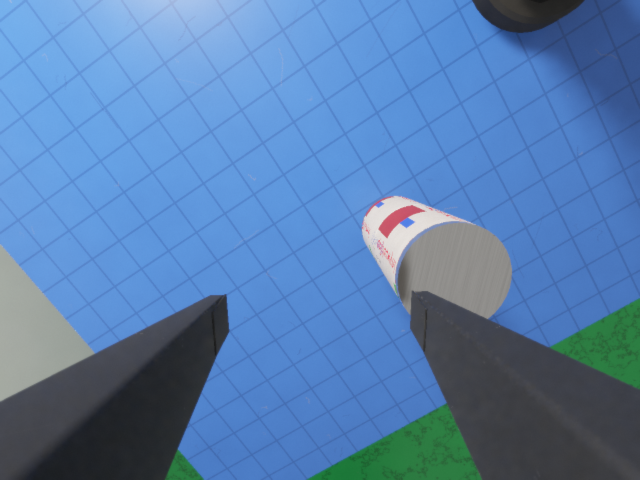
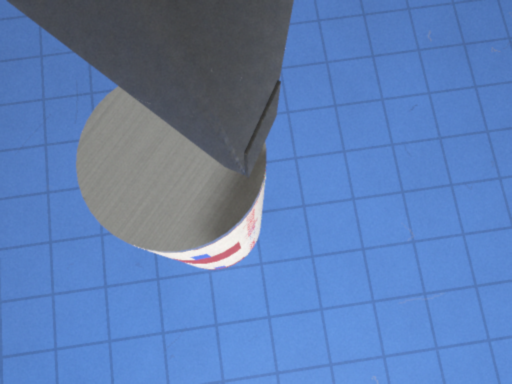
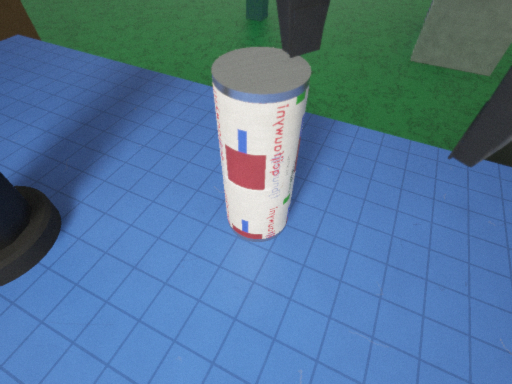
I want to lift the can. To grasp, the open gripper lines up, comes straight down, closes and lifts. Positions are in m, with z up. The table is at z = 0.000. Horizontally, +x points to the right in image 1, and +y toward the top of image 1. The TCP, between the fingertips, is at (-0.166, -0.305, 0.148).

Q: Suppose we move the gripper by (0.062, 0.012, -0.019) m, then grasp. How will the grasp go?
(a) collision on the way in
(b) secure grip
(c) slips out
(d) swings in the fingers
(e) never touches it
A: b

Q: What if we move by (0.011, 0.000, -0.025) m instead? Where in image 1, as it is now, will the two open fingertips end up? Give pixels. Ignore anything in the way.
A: (263, 291) and (419, 288)

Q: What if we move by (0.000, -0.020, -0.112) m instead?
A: (266, 276) and (370, 274)
